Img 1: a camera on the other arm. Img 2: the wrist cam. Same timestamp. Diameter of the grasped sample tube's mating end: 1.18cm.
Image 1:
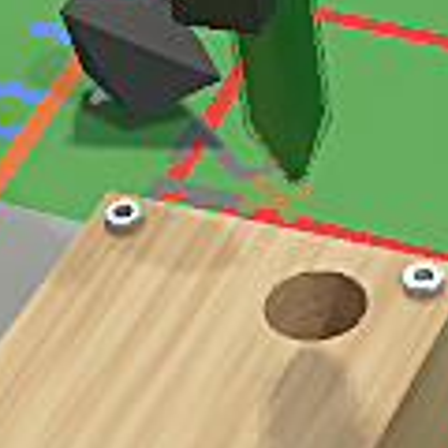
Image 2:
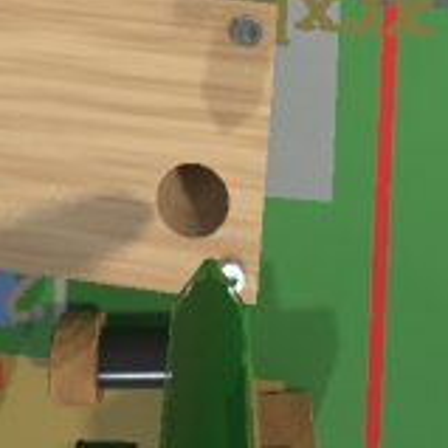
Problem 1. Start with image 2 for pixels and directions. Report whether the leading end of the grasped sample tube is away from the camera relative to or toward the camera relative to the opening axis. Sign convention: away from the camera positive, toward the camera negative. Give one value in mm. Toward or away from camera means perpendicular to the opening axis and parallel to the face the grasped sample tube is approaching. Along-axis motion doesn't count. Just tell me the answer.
-2.2
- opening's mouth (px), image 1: [315, 305]
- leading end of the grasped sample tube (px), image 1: [296, 179]
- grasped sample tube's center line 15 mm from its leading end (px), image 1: [284, 92]
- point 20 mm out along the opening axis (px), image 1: [300, 197]
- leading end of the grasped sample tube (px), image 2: [210, 266]
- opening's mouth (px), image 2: [192, 200]
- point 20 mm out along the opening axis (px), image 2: [187, 279]
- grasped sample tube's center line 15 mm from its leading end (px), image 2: [208, 345]
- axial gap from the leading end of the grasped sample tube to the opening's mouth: 19.5 mm
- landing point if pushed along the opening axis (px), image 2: [212, 191]
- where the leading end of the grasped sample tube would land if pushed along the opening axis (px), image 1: [310, 284]
